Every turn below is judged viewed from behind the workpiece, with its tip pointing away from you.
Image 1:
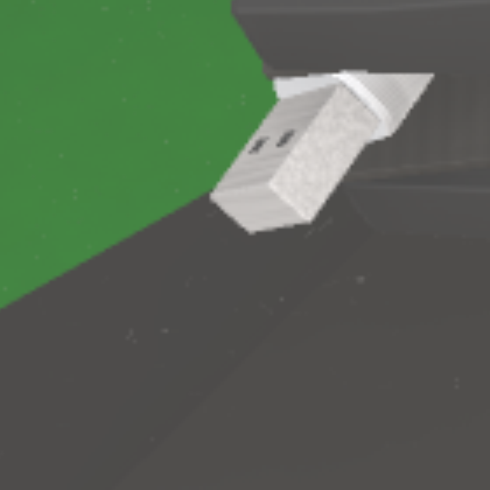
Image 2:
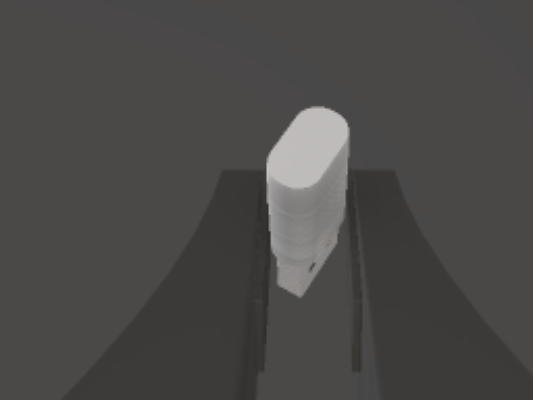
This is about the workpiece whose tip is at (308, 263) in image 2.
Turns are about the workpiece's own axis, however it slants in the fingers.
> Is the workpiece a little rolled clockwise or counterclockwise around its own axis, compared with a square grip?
clockwise
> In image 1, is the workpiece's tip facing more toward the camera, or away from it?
toward
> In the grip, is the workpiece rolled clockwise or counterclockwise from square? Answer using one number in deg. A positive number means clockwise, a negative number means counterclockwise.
31
